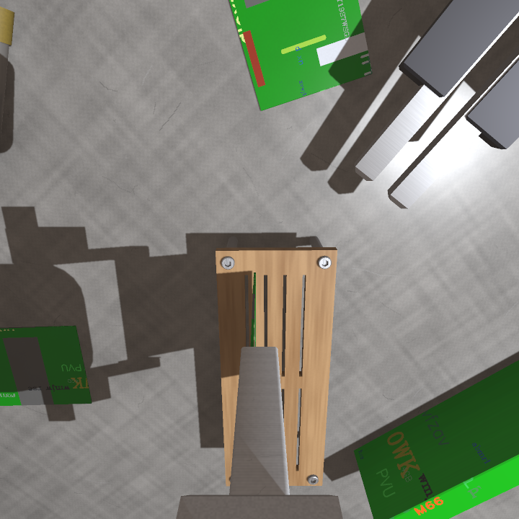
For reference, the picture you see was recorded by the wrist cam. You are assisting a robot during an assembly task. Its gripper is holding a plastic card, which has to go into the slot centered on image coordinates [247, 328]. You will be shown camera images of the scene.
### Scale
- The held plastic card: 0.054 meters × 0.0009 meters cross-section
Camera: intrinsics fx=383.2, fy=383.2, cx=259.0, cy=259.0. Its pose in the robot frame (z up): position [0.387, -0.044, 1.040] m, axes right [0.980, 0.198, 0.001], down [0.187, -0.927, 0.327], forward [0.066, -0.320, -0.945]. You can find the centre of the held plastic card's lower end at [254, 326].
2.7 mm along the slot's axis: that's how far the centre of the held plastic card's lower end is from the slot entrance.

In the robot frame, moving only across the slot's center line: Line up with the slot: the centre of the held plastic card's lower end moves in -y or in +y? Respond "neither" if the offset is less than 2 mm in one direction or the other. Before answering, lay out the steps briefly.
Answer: Move right ≈ -3.6 mm, along [0.99, 0.16, 0.00]
Move away from the camera ≈ 2.8 mm, along [0.16, -0.99, 0.00]
y: -3.6 × 0.16 + 2.8 × -0.99 = -3.3 mm
Final answer: -y
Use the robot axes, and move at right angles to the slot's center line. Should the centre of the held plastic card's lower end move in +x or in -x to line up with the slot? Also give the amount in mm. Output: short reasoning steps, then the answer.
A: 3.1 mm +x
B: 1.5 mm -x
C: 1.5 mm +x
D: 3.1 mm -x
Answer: Move right ≈ -3.6 mm, along [0.99, 0.16, 0.00]
Move away from the camera ≈ 2.8 mm, along [0.16, -0.99, 0.00]
x: -3.6 × 0.99 + 2.8 × 0.16 = -3.1 mm
Final answer: D
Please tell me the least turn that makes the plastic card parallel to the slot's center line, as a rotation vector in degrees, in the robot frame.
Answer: [0, 0, 0]
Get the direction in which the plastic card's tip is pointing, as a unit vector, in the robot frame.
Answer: [0.00, 0.00, -1.00]
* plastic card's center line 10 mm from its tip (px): [254, 337]
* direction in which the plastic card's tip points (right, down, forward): [0.00, -0.33, 0.95]
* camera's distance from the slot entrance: 18.6 cm
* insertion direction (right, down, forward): [0.00, -0.33, 0.95]
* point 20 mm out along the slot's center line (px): [245, 351]
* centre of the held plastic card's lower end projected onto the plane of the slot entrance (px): [255, 323]
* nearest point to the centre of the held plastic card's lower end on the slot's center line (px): [247, 331]
